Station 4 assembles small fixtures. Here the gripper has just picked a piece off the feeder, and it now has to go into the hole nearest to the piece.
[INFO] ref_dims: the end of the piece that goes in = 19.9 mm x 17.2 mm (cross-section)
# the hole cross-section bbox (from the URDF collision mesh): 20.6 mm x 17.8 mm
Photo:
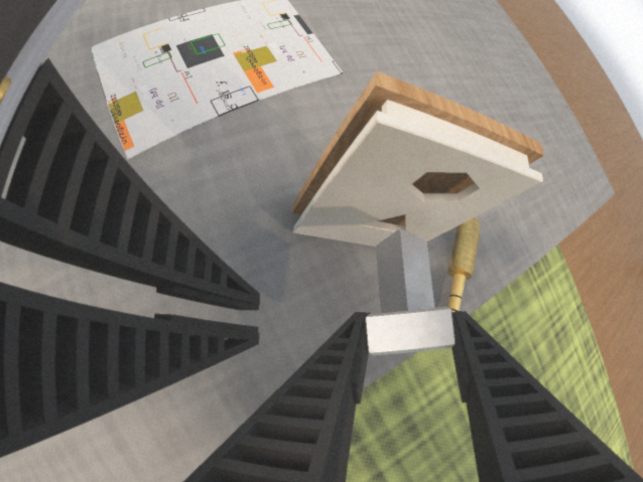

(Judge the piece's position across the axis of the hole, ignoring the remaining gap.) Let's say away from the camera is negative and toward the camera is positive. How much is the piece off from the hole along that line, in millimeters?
+8 mm

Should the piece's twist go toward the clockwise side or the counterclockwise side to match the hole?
clockwise

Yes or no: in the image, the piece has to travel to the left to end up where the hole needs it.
Yes

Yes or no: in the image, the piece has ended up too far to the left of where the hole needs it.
No

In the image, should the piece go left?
Yes

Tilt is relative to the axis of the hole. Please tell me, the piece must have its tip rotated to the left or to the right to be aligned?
To the right.
